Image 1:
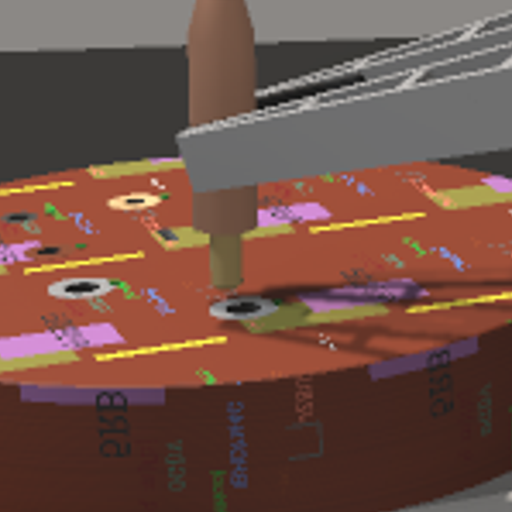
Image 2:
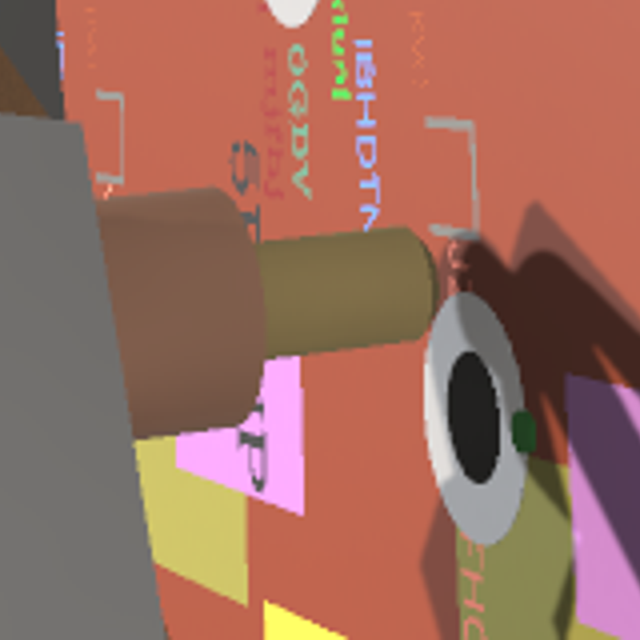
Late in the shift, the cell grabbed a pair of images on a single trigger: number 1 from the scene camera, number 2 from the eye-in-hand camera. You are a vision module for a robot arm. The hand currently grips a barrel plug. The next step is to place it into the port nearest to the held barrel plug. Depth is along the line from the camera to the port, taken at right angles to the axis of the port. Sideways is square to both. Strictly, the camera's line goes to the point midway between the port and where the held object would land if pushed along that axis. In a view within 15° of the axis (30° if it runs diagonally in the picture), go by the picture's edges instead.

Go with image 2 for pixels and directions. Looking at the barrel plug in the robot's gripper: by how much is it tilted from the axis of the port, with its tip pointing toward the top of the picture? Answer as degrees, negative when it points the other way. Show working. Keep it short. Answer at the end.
Tip at [422, 281]
10 mm back along its center line: [238, 303]
If it were straight, that would be at [236, 294]
The difference has a component of 9.5 px toward the bottom of the picture
At about 21.67 px/mm, that's 9.5 / 21.67 = 0.4 mm
Its rear end leans asin(0.4 / 10) = 2° that way, so its tip points toward the top of the picture
=> 2
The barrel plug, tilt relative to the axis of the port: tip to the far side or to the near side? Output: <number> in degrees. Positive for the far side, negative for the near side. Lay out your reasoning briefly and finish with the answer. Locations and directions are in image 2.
If it were straight, the barrel plug would be seen about 66° from end-on
It's seen about 64° from end-on
Its rear end leans 66 - 64 = 2° to the near side, so its tip points to the far side
=> 2
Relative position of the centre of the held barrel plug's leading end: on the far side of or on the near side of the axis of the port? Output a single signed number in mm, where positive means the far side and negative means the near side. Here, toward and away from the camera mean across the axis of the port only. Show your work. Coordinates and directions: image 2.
Image 2: tip at [422, 281], port at [474, 417]
Image 1: tip at [227, 286], port at [243, 308]
Let g be the gap along the axis, d the offset away from image 2's camera, and s the offset downward in image 2
s ≈ -6.5 mm
In image 2 it looks 1.9 mm out along the axis: 0.91 g + 0.42 d + 0.01 s = 1.9
In image 1 it looks -2.6 mm across the axis (right is positive): -0.92 d + 0.38 s = -2.6
Solving: g = 2.1 mm, d = 0.1 mm
=> 0.1
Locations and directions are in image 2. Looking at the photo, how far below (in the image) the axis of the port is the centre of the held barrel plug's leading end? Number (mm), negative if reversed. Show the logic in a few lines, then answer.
Tip at [422, 281], port at [474, 417]
Gap along the axis ≈ 2.1 mm
Pushed straight in, it lands at [460, 278]
Its miss has a component of 139.2 px toward the top of the picture
Scale that way ≈ 21.34 px/mm
Offset = 139.2 / 21.34 = 6.5 mm
=> -6.5
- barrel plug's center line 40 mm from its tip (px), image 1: [221, 59]
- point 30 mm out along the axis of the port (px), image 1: [232, 136]
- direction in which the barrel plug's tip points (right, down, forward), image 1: [0.01, 0.96, 0.29]
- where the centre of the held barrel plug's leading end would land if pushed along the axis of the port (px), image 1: [227, 298]
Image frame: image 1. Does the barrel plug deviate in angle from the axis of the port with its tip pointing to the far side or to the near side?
far side
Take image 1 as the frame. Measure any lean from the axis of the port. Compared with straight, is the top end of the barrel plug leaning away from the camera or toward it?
Toward
